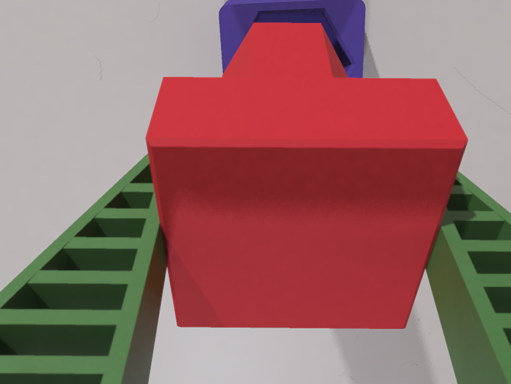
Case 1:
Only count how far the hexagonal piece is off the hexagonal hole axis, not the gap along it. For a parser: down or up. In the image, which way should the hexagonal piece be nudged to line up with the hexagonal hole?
down

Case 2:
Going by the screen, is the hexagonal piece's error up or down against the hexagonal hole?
The error is up on the screen.

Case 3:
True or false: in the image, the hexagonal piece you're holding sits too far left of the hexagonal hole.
True

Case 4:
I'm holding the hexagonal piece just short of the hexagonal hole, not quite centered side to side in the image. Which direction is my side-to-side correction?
Rightward.

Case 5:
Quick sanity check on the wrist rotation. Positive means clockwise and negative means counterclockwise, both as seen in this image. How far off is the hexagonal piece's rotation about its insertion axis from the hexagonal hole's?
3.0°

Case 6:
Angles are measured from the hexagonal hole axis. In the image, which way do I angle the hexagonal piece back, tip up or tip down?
Tip down

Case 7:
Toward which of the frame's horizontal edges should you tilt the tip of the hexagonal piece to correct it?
Toward the bottom edge
